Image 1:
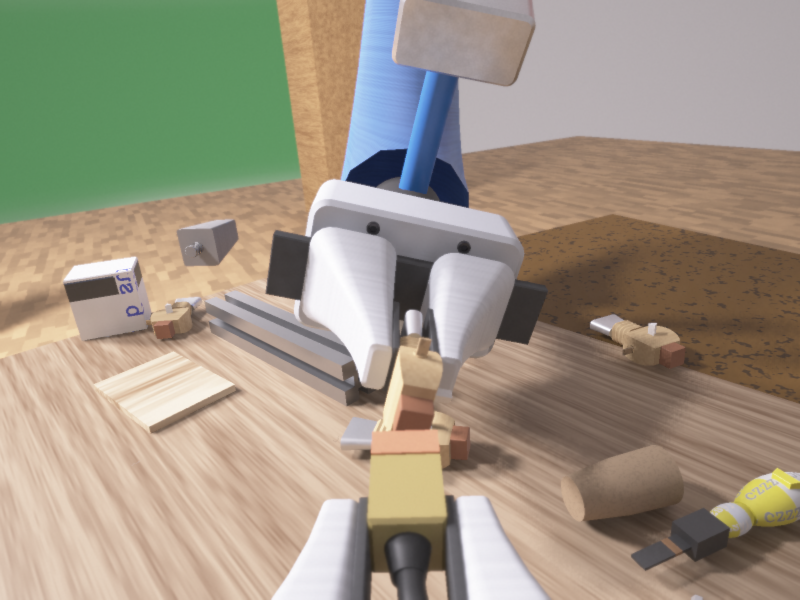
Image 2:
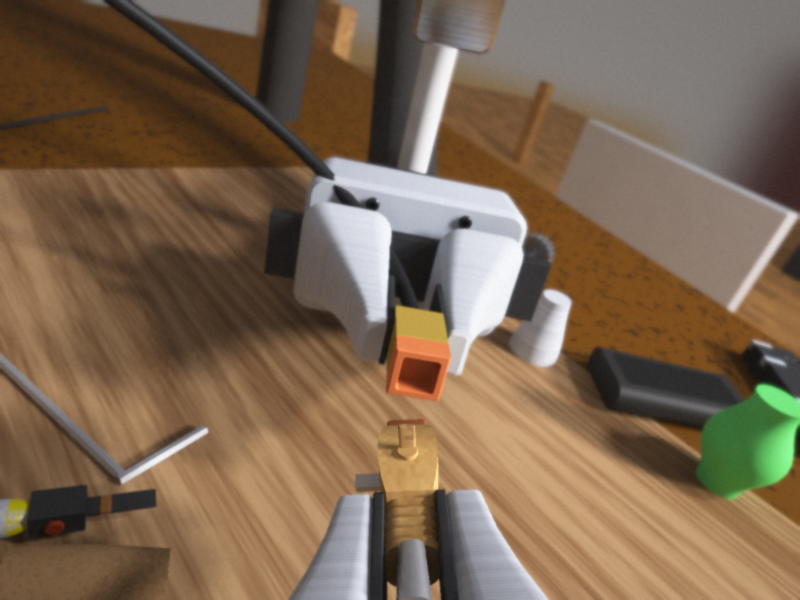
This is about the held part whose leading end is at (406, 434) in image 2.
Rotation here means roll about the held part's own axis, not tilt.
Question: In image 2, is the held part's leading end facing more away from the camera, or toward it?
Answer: away
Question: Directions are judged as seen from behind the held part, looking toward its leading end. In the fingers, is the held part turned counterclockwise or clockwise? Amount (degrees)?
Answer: 0°
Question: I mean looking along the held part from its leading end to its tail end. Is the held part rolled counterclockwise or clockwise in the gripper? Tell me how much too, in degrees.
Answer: 0°
